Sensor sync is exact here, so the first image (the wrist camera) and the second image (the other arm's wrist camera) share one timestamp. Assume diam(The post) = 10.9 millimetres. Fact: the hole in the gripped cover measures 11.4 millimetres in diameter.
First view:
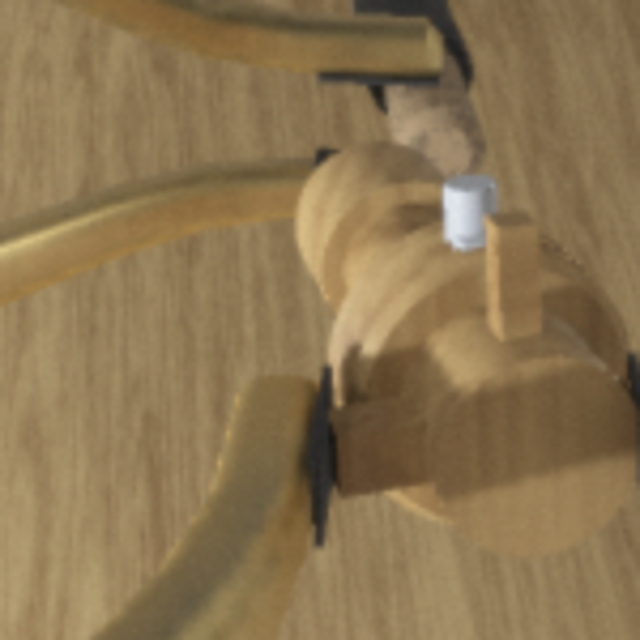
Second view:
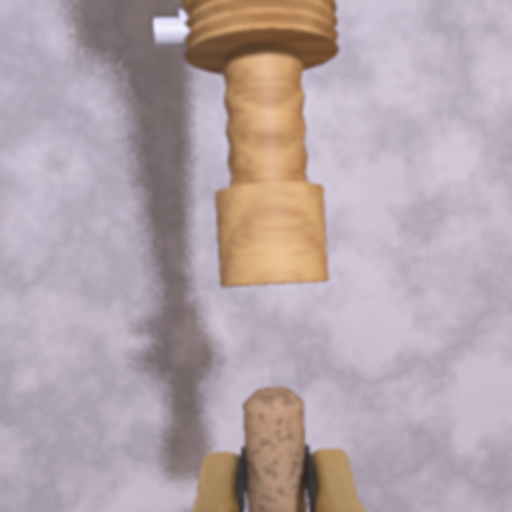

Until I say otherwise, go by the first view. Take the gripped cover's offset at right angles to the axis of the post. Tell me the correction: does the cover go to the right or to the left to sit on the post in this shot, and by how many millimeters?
To the right, 9.2 millimeters

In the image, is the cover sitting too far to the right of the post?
No

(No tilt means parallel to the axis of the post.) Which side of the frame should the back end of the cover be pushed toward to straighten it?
Left

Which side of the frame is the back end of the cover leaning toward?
Right

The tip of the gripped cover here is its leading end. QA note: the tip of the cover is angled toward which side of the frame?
Left
